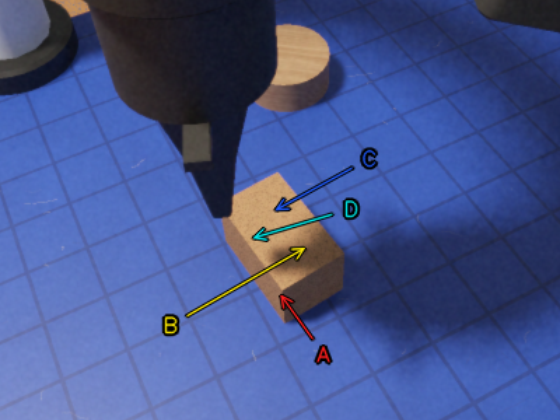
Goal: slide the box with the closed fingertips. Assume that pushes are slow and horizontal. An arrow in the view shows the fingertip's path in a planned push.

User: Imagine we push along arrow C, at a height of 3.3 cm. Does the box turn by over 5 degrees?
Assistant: Yes.
